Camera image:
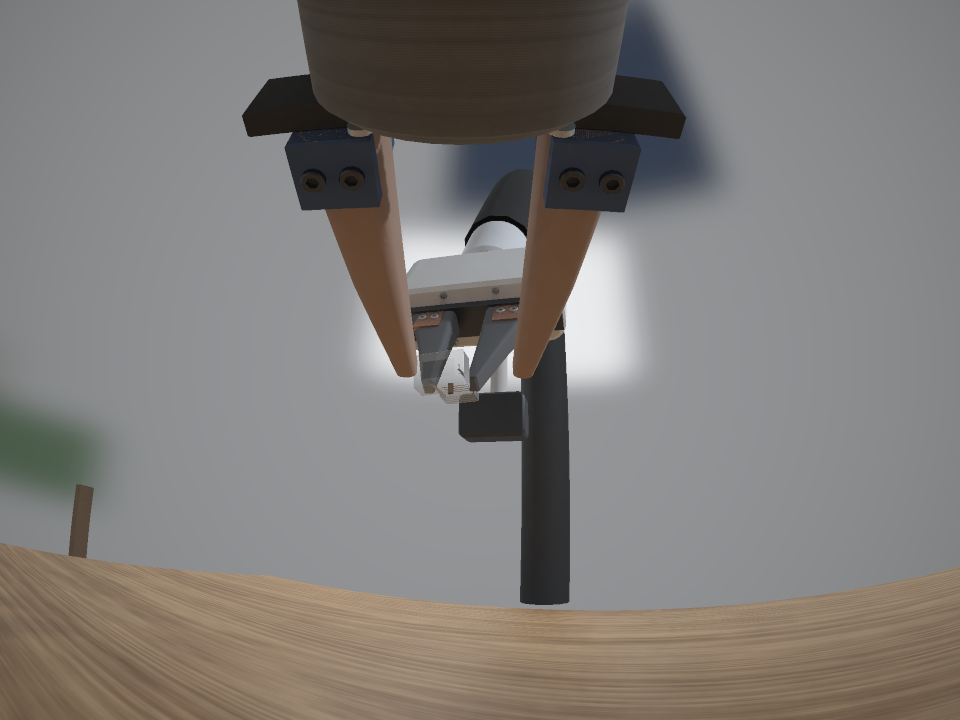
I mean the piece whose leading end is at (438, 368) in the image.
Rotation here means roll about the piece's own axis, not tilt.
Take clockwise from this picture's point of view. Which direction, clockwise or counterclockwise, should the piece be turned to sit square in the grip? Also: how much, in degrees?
clockwise, 4.1 deg

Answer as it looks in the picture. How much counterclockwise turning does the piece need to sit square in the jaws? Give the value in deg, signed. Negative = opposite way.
-4.1

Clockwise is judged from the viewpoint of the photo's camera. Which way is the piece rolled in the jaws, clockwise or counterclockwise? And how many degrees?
counterclockwise, 4.1 deg
